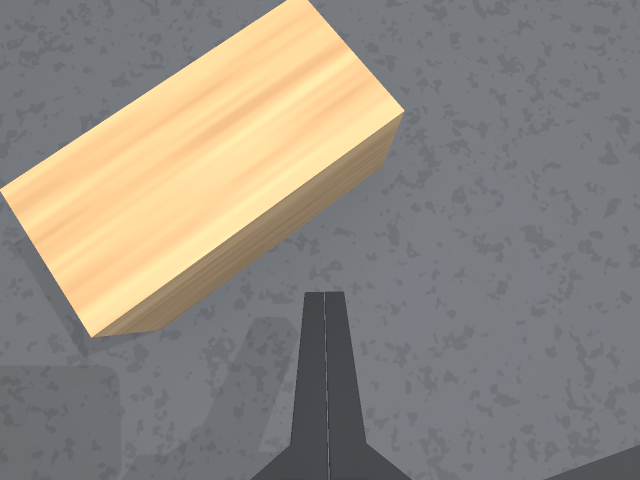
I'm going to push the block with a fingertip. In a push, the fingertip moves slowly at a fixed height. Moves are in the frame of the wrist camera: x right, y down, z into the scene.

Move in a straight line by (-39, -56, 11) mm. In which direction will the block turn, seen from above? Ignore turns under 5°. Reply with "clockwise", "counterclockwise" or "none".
counterclockwise

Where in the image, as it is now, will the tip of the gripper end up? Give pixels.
(208, 131)

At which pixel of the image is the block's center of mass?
(224, 176)

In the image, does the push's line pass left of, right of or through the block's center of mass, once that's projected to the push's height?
Right of it

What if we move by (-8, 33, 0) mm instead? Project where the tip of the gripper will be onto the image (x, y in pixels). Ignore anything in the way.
(297, 413)

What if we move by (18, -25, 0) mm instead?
(383, 223)

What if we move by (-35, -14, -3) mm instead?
(208, 258)

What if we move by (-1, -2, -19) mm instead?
(321, 310)

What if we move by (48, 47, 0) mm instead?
(482, 459)
